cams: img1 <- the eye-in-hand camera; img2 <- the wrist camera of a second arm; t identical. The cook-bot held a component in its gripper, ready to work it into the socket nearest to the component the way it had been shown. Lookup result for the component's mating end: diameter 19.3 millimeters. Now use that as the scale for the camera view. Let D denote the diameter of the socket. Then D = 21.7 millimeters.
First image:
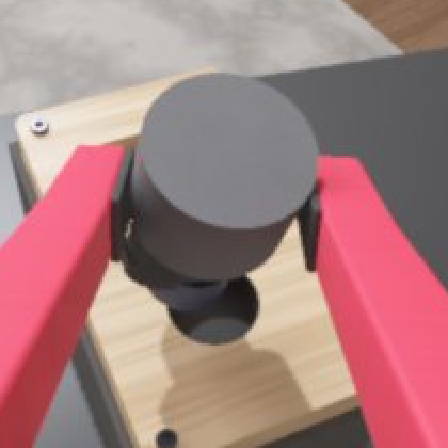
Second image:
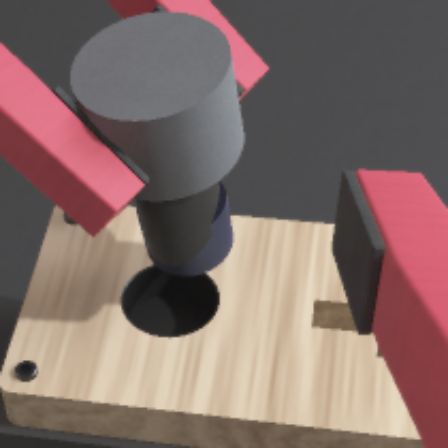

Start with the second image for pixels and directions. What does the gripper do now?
Tilt the component's tail end 7° right and 2° to the far side, pivoting on its tip. Move the component 5.1 mm left and 5.6 mm to the near side. Then guide it straight in.
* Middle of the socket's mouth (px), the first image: (213, 301)
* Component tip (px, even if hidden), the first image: (184, 272)
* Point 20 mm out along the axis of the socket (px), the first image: (221, 258)
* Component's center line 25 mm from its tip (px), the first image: (203, 219)
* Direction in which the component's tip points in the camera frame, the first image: [-0.19, 0.41, 0.89]
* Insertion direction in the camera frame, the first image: [-0.09, 0.50, 0.86]
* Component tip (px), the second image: (190, 244)
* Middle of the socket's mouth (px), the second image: (170, 298)
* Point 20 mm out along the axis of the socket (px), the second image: (166, 236)
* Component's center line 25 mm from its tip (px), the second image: (172, 163)
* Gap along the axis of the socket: 11.5 mm
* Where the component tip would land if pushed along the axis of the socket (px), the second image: (191, 279)
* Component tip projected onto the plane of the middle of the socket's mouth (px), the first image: (181, 296)
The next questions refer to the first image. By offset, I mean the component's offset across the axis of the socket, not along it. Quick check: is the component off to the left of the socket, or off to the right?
It's off to the left.
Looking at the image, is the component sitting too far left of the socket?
Yes
